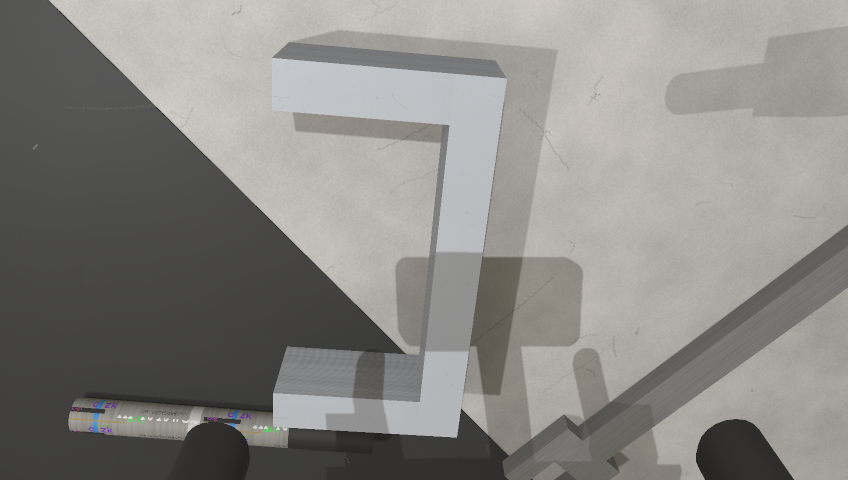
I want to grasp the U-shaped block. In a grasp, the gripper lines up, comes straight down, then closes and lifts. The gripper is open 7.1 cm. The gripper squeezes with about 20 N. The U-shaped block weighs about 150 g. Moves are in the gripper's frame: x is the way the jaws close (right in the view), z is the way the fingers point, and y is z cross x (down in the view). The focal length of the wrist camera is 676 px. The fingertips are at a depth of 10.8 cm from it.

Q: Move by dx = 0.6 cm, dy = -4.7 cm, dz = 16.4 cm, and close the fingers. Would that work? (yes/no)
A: no

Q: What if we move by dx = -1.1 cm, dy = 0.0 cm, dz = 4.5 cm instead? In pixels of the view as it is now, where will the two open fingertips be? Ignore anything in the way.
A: (243, 302) and (564, 302)

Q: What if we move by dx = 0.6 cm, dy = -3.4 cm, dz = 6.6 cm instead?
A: (326, 128) and (636, 129)

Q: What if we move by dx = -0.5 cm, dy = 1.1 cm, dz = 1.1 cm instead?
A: (240, 452) and (630, 449)
